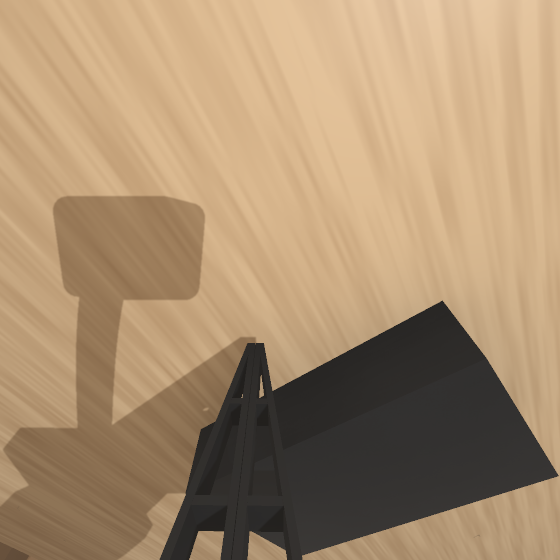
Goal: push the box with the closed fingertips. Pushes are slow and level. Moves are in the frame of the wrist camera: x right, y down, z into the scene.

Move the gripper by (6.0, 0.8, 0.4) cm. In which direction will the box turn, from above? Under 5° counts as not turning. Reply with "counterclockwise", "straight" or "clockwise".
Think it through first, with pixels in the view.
The push goes from (256, 351) to (398, 367).
In the view, it goes mostly right.
The center of mass is at (358, 449). Projected to the push's height, it's at (355, 437).
The push's line passes above the center of mass.
Pushing right, above the center of mass, turns it clockwise.
Answer: clockwise

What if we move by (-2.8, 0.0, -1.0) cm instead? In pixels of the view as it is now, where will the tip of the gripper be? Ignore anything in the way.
(180, 357)
